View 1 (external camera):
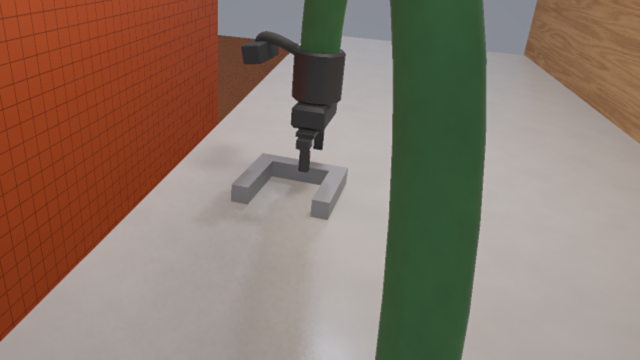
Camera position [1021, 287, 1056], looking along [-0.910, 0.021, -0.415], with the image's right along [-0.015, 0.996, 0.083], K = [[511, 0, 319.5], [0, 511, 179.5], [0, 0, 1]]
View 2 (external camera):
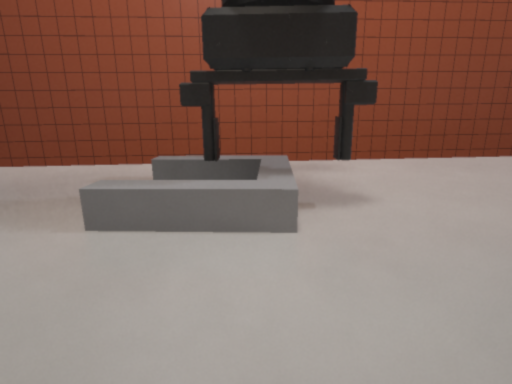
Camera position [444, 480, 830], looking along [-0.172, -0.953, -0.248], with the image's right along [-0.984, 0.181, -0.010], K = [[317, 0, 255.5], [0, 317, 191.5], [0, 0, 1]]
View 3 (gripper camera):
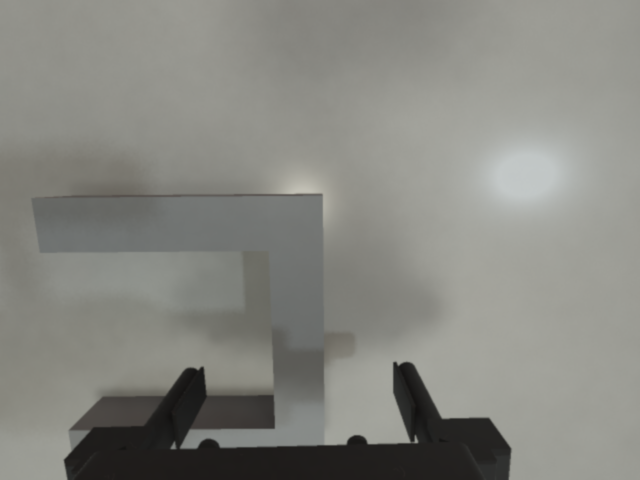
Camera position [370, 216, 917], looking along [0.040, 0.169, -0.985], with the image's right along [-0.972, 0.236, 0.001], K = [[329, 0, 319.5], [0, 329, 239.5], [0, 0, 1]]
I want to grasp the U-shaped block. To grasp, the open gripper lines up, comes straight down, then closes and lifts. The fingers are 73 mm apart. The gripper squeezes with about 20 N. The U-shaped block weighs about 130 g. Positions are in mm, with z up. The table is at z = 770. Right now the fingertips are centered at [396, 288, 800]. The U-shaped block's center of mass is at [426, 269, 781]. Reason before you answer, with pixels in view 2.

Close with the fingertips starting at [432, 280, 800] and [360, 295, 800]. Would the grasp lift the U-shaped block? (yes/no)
Open fingertips: [218, 159] and [335, 159]
Their height above the table: 30 mm
Way in: clear.
Between the pads: nothing. They close 7 mm short of it.
Answer: no
